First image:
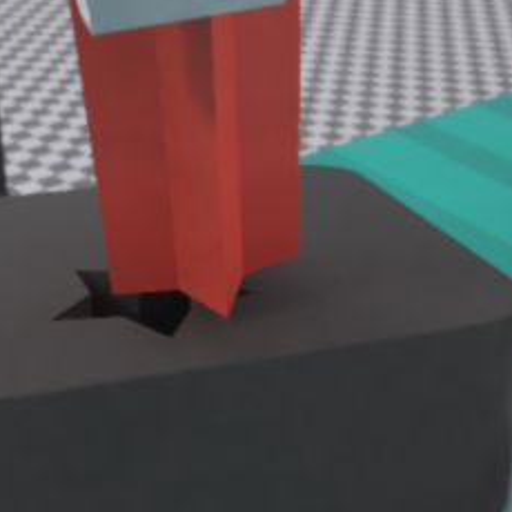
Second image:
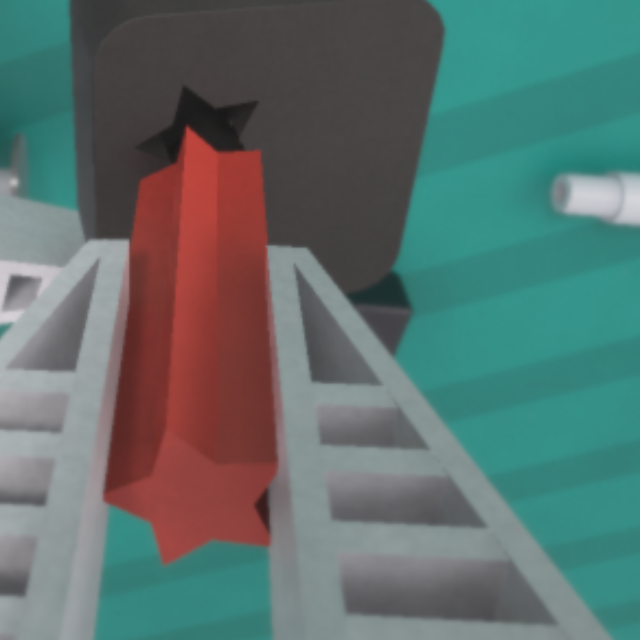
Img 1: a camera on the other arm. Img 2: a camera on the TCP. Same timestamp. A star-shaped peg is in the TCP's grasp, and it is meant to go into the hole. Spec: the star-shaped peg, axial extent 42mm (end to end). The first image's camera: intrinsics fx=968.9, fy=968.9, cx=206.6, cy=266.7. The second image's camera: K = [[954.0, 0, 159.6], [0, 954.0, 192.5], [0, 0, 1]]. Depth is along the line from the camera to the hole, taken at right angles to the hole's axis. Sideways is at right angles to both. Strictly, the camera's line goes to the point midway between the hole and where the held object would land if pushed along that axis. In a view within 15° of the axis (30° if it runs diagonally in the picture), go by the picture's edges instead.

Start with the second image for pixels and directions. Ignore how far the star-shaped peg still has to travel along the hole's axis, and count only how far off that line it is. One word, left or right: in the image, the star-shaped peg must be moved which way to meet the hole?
right
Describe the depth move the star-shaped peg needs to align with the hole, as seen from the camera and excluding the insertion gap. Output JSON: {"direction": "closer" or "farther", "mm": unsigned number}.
{"direction": "closer", "mm": 3.3}
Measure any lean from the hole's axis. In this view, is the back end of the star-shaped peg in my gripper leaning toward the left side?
Yes
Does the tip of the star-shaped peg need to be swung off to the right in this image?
No.
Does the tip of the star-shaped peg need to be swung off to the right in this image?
No.
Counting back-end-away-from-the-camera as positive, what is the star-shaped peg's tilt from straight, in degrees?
-11 degrees
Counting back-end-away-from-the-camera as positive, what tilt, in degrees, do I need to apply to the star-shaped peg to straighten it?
11 degrees
